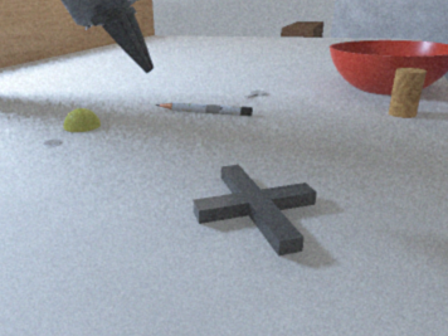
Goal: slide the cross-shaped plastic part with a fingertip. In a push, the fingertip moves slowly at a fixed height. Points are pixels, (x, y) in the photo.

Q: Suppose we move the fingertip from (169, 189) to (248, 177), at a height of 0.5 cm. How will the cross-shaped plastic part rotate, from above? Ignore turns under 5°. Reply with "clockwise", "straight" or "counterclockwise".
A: clockwise
